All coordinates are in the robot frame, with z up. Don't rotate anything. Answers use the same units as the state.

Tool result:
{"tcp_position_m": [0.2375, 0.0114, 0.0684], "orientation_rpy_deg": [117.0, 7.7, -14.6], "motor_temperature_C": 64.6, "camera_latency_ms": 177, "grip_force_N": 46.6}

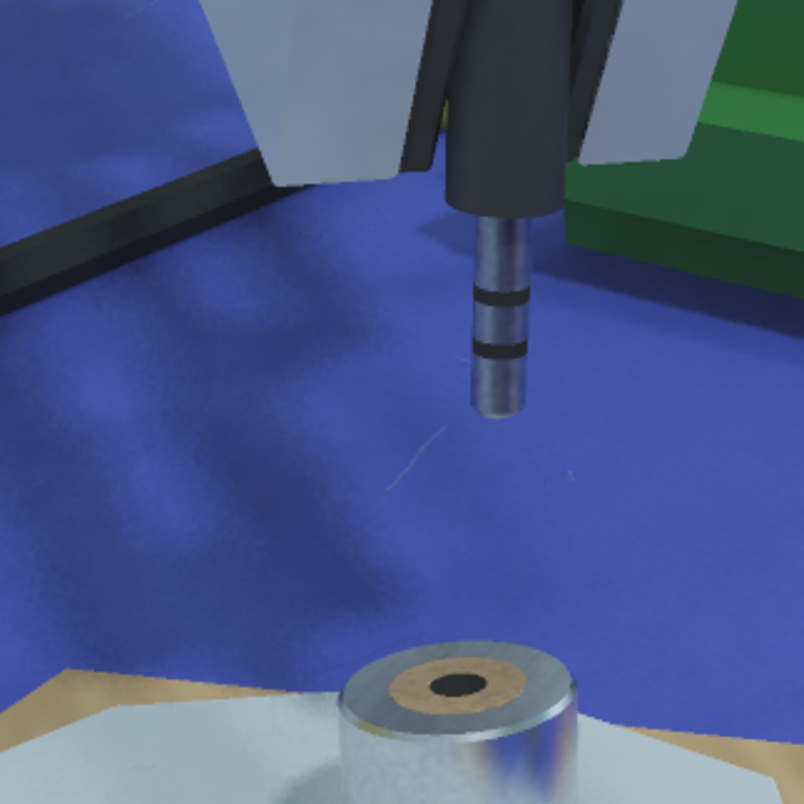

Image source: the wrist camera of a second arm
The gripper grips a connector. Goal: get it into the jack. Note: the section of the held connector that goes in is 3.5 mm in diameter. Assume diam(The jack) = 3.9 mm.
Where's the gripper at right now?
[0.2375, 0.0114, 0.0684]
